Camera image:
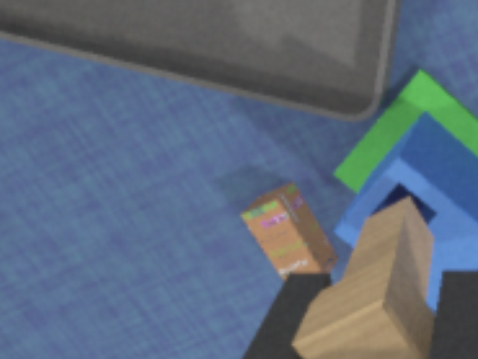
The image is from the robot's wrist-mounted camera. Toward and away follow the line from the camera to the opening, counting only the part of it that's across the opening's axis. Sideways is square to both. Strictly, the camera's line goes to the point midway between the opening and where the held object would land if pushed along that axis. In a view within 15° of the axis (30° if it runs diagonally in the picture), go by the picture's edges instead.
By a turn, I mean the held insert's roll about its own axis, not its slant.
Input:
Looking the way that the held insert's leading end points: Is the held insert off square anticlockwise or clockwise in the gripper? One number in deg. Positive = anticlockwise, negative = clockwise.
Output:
+25
